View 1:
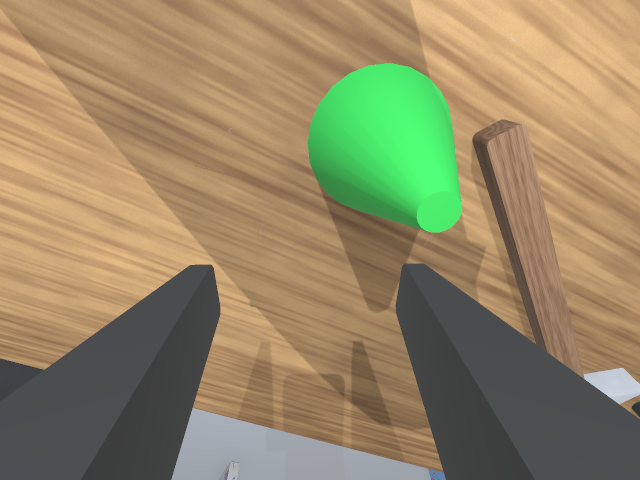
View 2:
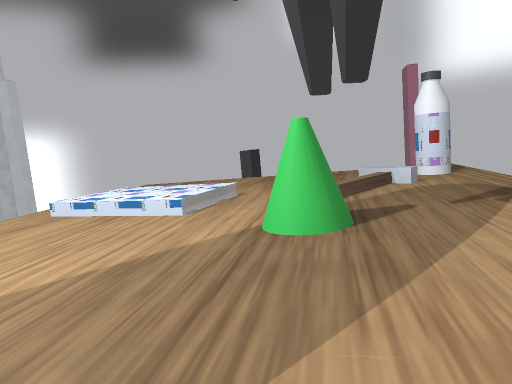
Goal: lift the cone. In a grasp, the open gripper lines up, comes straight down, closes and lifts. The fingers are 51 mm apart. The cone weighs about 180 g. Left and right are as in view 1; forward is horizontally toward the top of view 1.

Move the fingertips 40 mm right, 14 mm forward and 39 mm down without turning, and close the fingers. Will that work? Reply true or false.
true

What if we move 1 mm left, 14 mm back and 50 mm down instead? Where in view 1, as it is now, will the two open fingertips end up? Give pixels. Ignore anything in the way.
(249, 242) and (365, 242)

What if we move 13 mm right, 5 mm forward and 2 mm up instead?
(263, 273) and (451, 272)
